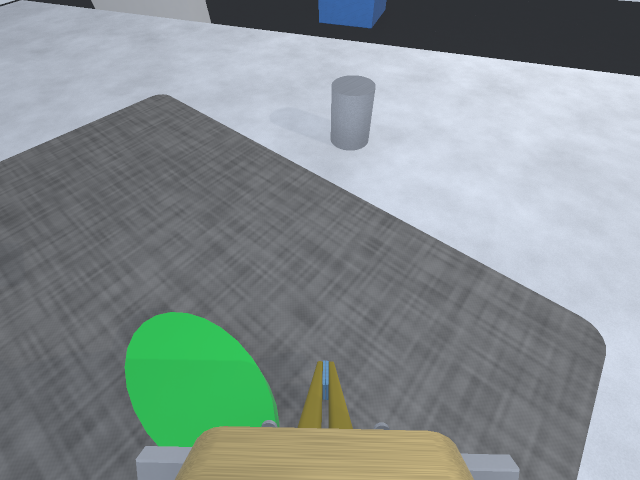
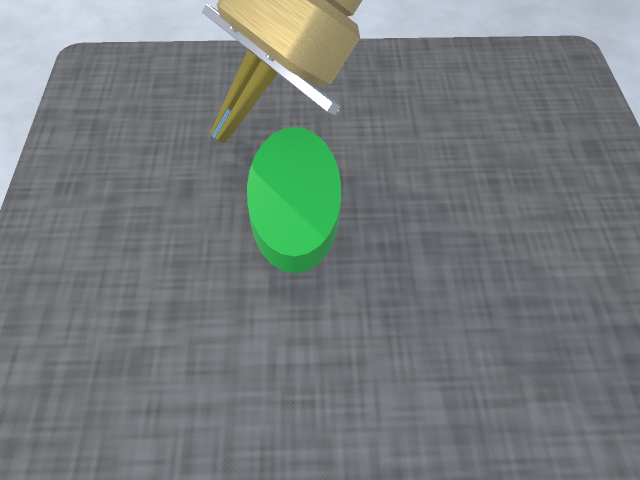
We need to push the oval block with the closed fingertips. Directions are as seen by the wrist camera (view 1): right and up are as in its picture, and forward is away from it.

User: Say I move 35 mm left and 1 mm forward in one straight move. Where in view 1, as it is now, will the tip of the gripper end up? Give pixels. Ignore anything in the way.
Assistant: [257, 367]

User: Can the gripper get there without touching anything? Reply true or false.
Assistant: false
